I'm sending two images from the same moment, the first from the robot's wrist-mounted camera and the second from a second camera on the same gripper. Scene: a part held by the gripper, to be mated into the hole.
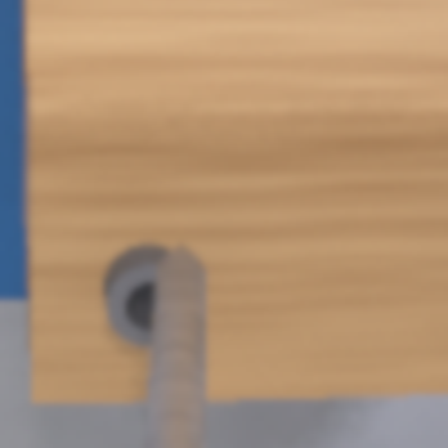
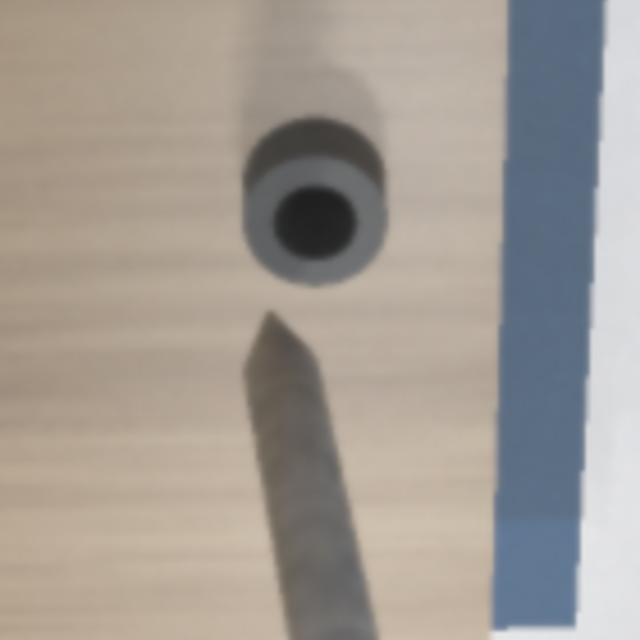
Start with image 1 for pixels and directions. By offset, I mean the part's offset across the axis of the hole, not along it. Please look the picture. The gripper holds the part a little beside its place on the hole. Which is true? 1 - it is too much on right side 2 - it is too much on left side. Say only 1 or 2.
1

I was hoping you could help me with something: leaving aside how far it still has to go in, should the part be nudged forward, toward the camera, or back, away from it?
back

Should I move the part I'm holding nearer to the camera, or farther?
I should move it farther.

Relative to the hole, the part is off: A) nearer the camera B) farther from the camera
A

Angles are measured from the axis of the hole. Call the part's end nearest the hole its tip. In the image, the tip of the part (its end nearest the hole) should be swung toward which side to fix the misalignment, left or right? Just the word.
left
